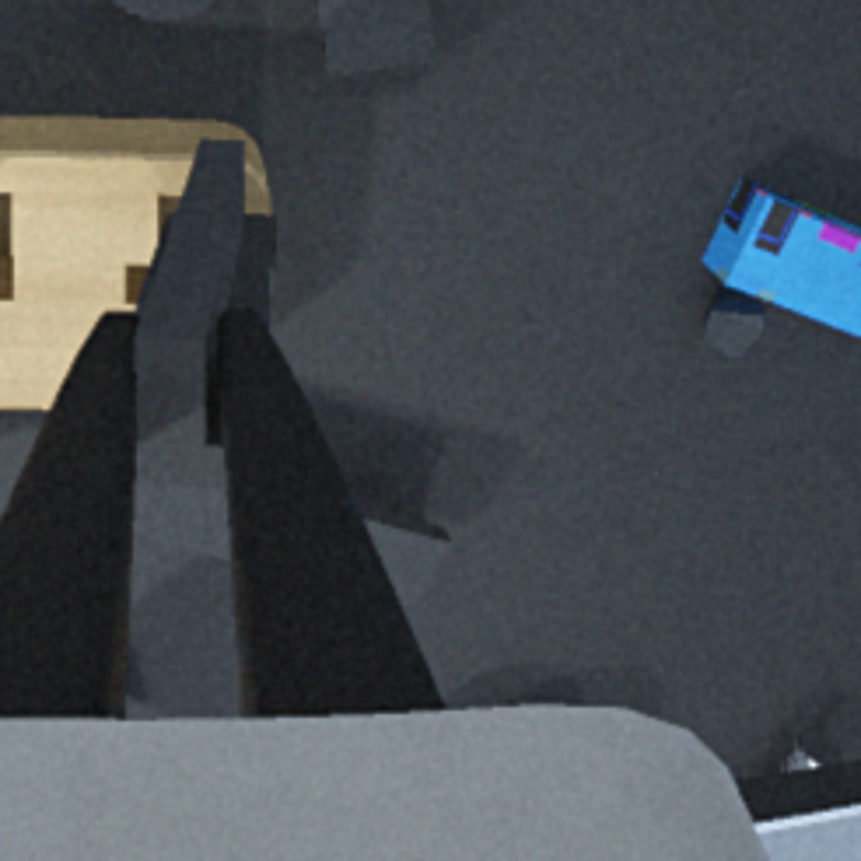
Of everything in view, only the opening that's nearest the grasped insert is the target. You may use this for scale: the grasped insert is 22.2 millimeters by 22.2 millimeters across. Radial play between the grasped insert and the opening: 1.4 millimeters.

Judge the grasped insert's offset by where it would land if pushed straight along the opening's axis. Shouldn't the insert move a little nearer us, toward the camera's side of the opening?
No

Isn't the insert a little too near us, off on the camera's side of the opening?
Yes

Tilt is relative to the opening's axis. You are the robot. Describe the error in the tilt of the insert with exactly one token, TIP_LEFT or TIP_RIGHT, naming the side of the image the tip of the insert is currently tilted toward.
TIP_RIGHT

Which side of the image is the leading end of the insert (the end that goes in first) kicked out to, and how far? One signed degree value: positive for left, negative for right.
-7°

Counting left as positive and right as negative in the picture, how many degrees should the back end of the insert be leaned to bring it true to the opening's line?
-7°

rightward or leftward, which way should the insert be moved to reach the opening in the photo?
leftward

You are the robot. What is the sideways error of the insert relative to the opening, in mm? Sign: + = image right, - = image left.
+8.5 mm

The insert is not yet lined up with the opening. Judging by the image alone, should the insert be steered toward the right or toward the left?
Toward the left
